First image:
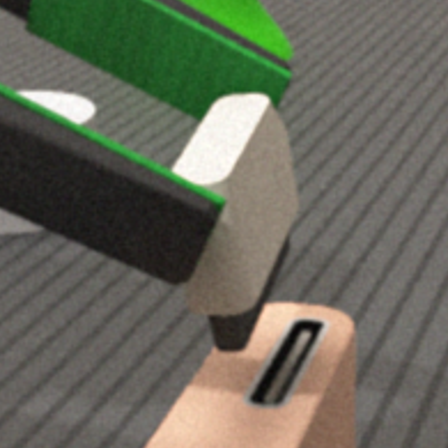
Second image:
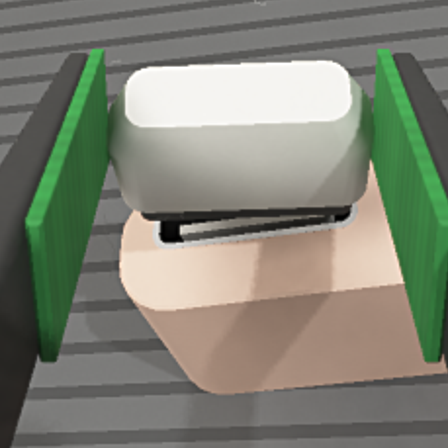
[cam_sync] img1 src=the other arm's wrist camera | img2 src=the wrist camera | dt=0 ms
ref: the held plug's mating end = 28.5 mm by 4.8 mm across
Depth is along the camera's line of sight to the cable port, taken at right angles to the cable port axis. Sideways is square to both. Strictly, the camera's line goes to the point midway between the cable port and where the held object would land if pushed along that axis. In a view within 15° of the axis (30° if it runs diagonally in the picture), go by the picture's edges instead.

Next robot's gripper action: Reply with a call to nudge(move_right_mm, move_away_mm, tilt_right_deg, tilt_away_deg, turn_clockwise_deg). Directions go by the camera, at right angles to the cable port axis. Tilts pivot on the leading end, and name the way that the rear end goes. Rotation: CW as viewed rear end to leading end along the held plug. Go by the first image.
nudge(4.6, 0.1, 7, 9, 0)
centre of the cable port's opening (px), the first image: [288, 359]
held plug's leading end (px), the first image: [255, 295]
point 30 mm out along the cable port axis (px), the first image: [281, 175]
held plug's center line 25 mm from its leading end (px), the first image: [223, 146]
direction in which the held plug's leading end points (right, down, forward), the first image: [0.13, 0.76, 0.63]
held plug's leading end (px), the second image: [245, 202]
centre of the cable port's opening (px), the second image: [253, 217]
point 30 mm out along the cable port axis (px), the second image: [199, 96]
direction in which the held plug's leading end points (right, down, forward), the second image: [0.04, 0.55, 0.83]
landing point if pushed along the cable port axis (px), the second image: [263, 242]
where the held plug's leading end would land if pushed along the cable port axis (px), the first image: [259, 361]
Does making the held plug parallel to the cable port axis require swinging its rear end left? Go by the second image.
yes
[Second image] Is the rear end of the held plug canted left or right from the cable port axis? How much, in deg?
right, 9°
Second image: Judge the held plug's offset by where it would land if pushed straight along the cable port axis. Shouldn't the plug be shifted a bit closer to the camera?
No
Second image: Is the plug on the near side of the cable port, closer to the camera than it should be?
Yes
